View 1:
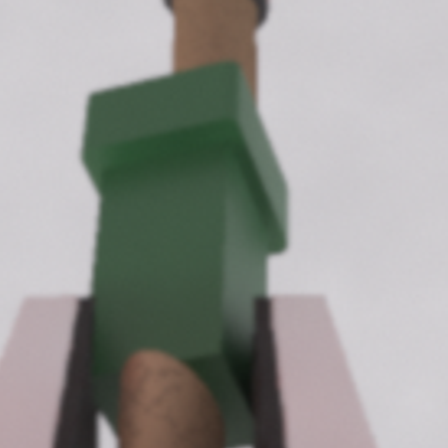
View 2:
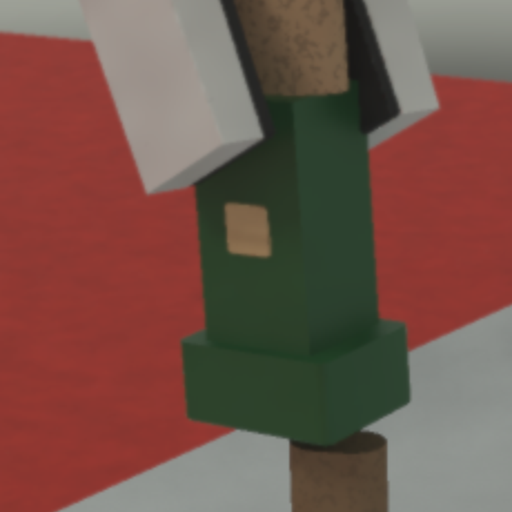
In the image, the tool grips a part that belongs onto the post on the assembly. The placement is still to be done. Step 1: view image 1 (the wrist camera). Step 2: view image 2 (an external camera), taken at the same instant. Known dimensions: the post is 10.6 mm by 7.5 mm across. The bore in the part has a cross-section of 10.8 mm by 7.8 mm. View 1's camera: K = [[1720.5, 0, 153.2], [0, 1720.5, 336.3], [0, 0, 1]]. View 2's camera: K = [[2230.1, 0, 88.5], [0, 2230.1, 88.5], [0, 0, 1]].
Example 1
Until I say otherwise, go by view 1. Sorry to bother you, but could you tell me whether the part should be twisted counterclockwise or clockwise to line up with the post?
Counterclockwise
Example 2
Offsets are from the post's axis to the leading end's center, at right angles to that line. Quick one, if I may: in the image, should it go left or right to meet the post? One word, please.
right
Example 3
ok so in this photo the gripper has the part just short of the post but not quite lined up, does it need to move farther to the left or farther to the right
farther to the right
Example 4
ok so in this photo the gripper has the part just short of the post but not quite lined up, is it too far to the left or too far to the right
too far to the left
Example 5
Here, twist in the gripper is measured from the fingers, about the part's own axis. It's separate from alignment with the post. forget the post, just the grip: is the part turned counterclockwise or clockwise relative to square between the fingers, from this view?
counterclockwise
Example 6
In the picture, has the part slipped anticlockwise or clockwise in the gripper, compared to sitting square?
anticlockwise
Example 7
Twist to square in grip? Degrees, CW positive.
+18°
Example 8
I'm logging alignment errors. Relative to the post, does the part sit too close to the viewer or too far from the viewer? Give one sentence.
It sits too close to the viewer.
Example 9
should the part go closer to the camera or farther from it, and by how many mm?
farther from the camera, 3 mm
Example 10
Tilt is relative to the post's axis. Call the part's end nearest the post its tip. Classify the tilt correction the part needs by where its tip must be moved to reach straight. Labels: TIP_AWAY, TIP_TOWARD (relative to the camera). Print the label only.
TIP_TOWARD
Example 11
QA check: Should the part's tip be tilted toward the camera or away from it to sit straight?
The tip should be tilted 2° toward the camera.
